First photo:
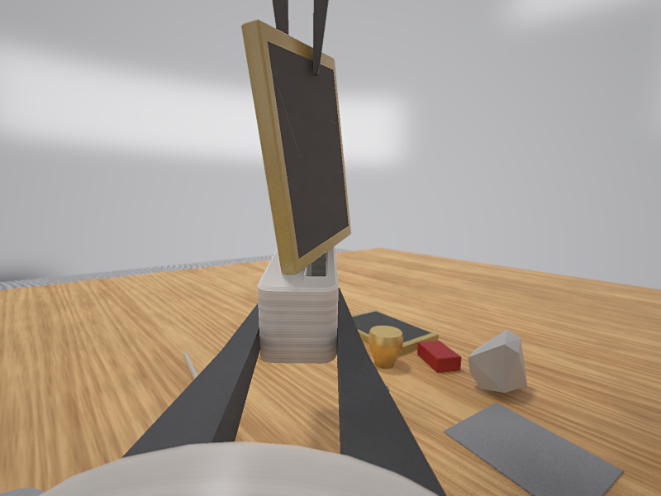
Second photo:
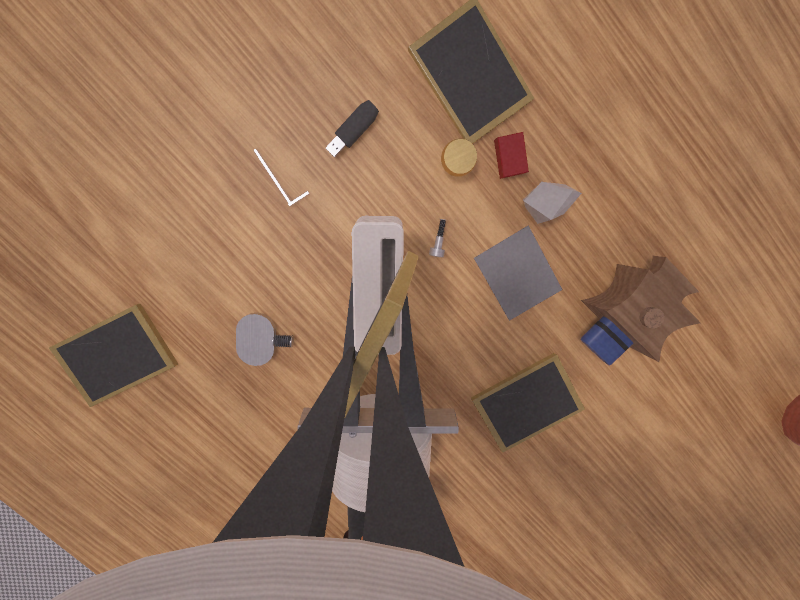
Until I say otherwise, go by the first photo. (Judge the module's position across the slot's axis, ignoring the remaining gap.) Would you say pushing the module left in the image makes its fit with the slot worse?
No

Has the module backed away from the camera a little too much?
No

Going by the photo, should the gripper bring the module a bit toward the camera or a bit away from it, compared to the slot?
A bit away from the camera, 3.6 mm.

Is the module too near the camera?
Yes

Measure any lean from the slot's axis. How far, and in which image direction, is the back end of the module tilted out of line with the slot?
8° to the left
